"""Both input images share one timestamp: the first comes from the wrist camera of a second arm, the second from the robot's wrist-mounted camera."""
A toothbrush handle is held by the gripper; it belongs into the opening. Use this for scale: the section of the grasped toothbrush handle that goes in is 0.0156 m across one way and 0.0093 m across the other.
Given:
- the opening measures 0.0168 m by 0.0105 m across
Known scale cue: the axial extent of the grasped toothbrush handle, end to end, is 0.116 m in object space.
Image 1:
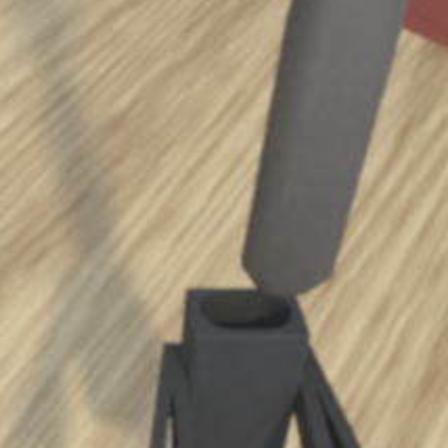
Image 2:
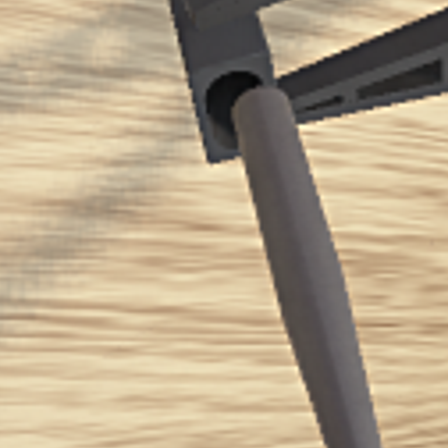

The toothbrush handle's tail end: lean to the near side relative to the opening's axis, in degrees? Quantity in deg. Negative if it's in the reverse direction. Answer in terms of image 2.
2
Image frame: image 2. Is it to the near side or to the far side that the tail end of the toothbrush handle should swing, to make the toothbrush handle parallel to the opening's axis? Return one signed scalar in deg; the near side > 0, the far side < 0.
-2
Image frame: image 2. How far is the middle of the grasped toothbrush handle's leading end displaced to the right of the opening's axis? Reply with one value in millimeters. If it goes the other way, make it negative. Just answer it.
3.4
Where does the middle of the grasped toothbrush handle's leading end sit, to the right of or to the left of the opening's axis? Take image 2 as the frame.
right
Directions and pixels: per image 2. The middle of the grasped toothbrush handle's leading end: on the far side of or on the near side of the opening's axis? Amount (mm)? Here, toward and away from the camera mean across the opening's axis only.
near side, 4.5 mm
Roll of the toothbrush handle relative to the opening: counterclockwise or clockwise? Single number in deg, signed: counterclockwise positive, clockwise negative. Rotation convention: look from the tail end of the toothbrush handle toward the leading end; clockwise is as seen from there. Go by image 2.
0
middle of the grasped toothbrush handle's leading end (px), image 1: x=282, y=285
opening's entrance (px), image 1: x=245, y=310
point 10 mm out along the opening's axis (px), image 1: x=252, y=265
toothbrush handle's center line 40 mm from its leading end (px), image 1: x=335, y=57
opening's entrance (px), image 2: x=238, y=111
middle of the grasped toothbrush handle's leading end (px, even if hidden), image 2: x=260, y=113
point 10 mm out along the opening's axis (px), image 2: x=248, y=147
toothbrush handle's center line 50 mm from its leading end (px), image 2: x=319, y=323
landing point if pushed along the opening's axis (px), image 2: x=251, y=85
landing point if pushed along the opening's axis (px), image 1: x=275, y=321
